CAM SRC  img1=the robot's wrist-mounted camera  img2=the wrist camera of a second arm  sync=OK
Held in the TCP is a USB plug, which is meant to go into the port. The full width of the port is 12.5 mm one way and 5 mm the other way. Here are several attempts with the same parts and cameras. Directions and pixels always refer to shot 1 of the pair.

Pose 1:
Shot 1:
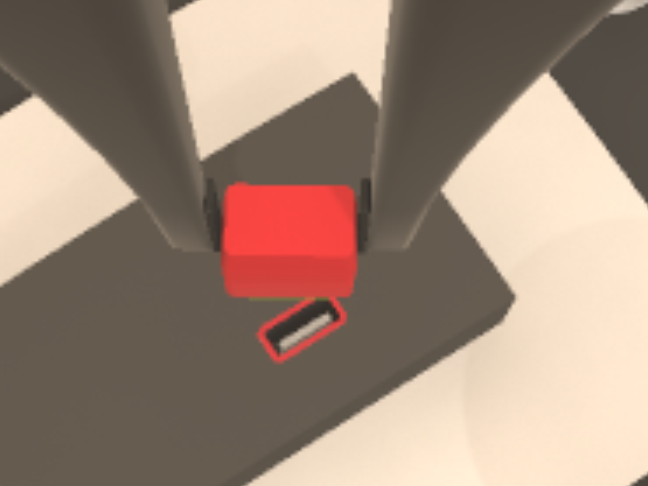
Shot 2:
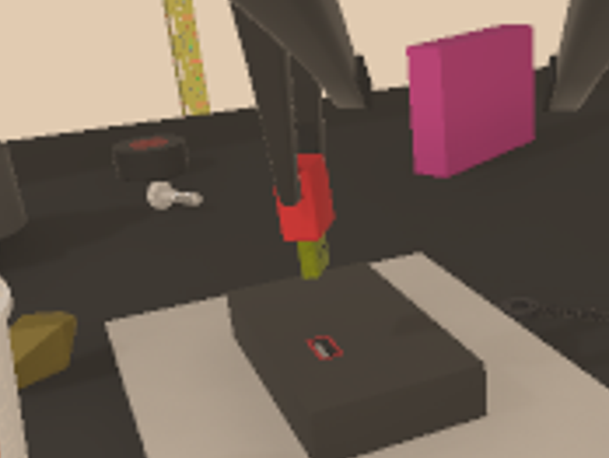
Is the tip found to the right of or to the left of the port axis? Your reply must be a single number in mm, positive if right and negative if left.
-1.7
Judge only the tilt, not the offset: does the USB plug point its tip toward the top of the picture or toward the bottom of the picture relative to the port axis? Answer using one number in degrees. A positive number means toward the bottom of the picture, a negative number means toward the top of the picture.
-2
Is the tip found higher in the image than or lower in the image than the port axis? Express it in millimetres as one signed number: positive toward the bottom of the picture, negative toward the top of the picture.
0.0
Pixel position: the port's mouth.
(302, 325)
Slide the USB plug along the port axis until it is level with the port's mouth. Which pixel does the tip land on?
(291, 325)
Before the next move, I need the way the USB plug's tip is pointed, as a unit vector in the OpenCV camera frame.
[-0.02, 0.08, 1.00]

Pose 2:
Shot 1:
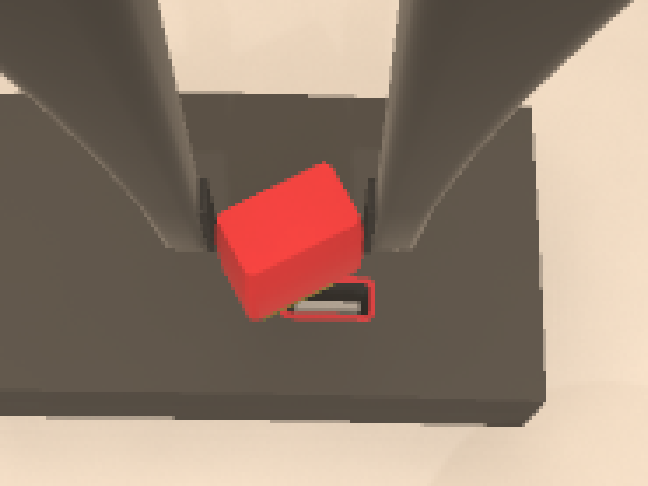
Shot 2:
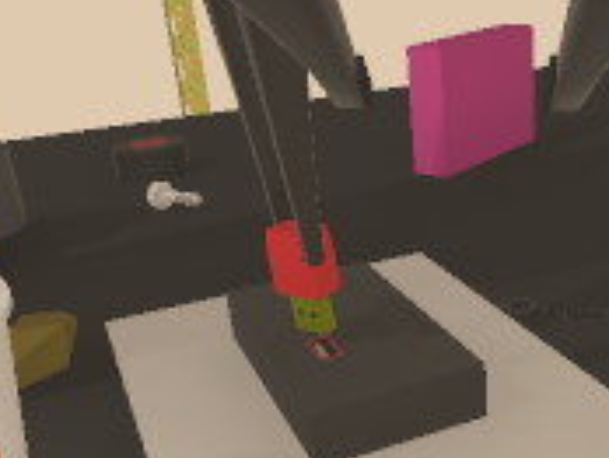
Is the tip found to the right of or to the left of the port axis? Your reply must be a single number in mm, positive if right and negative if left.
-5.4
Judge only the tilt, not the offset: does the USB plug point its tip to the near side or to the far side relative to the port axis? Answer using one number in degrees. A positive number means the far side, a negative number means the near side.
+4
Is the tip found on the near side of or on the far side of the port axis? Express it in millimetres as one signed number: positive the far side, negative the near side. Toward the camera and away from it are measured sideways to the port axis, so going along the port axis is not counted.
-0.9
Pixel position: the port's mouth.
(327, 297)
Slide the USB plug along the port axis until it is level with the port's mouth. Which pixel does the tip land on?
(291, 298)
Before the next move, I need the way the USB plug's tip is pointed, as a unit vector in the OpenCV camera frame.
[0.01, 0.11, 0.99]

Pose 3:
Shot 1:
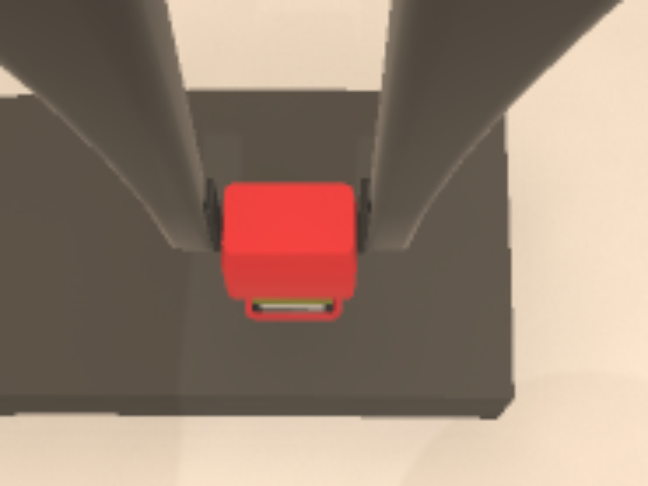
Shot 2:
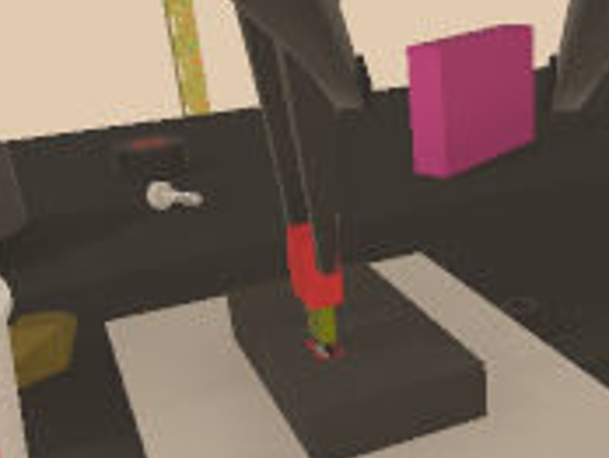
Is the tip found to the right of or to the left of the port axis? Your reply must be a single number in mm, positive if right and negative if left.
0.0
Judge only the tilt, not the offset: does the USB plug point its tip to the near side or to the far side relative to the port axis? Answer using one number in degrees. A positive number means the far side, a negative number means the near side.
0
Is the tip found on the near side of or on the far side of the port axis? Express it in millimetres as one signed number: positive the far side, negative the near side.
0.0
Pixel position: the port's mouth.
(293, 297)
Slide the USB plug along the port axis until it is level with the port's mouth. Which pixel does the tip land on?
(293, 297)
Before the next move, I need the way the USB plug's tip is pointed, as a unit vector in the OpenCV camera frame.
[0.01, 0.11, 0.99]

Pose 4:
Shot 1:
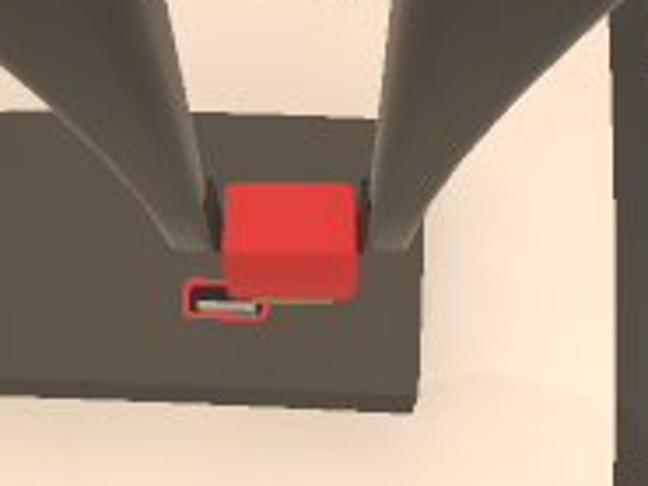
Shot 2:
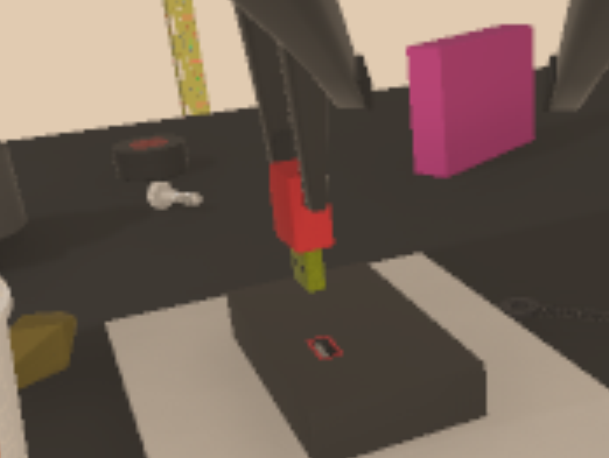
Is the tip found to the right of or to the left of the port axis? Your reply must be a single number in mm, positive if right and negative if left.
+10.7
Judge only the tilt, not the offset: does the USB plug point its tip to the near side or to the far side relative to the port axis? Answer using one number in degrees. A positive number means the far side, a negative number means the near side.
0
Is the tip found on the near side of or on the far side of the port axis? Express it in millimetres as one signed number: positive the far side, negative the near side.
-8.0
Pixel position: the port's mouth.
(225, 299)
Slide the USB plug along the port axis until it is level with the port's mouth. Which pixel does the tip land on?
(296, 331)
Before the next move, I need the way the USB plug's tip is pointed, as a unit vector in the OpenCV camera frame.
[0.01, 0.11, 0.99]
